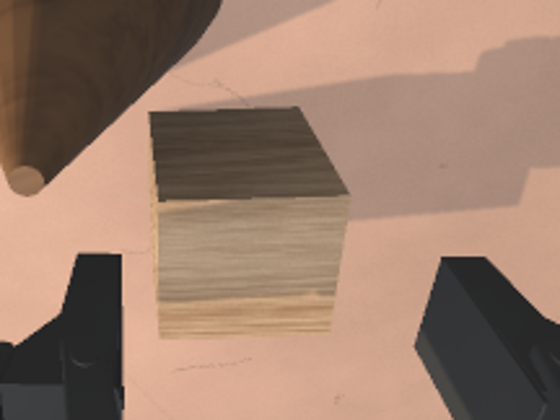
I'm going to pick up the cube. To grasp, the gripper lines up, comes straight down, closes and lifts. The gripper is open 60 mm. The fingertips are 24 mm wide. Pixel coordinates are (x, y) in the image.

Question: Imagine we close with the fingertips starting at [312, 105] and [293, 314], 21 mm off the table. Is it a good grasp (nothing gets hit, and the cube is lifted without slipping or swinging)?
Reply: Yes.
